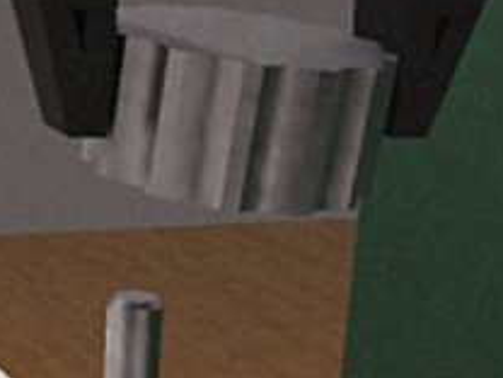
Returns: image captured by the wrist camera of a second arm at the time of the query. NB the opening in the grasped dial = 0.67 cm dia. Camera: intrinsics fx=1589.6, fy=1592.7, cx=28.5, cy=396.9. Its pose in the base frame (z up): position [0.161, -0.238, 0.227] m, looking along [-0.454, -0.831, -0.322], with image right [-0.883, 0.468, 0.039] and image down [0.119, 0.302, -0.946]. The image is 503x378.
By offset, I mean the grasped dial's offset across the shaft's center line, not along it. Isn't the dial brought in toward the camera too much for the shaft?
Yes
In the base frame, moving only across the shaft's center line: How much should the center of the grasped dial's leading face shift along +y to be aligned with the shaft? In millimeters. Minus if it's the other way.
-11
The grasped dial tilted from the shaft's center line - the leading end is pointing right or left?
left
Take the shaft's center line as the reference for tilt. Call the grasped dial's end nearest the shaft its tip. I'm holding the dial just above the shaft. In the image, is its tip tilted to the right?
No
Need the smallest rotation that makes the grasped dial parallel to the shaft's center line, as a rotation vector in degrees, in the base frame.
[6, 2, 0]
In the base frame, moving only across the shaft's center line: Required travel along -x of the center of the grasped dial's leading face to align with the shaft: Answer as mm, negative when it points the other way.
-3
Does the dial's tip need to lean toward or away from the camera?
It needs to lean toward the camera.
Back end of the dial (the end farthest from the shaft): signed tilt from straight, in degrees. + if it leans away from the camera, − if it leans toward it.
-4.1°
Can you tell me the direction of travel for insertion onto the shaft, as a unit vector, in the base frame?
[0.00, 0.00, -1.00]
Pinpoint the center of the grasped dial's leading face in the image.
(223, 170)
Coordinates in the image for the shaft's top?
(136, 296)
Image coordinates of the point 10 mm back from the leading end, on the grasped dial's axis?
(239, 78)
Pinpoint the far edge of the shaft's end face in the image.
(137, 291)
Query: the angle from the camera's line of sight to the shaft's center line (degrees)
75.0°
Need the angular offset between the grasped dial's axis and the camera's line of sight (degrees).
75.7°
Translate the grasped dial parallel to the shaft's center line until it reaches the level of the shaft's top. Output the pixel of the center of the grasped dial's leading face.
(212, 318)
